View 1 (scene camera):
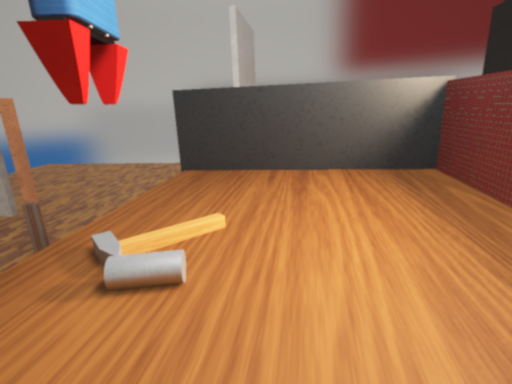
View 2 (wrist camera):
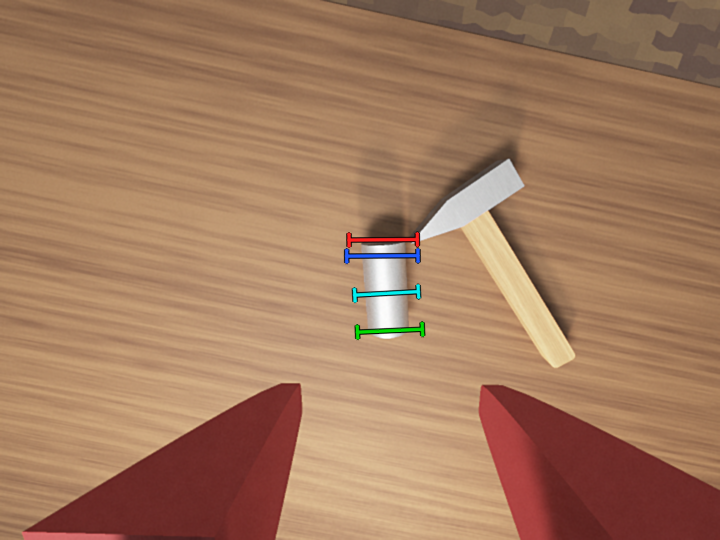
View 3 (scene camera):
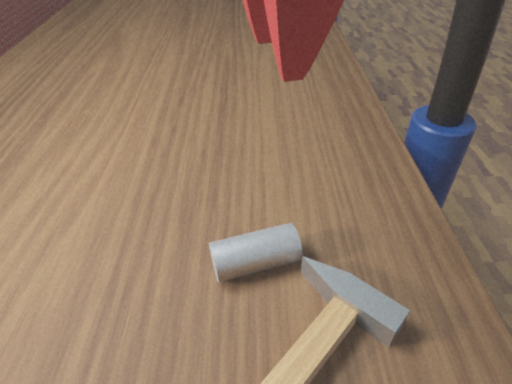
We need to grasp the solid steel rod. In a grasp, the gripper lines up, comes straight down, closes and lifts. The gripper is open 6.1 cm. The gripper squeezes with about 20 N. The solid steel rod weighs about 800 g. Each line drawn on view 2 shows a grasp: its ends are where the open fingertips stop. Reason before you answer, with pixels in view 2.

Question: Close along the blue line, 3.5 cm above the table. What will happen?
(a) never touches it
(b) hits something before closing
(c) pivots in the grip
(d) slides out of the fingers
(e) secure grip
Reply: Open fingertips: [346, 256] and [418, 255]
Way in: clear.
The fingers overlap it by 0.5 cm from their tips.
They meet a corner or a slope.
That's too steep for friction to hold.
Answer: d
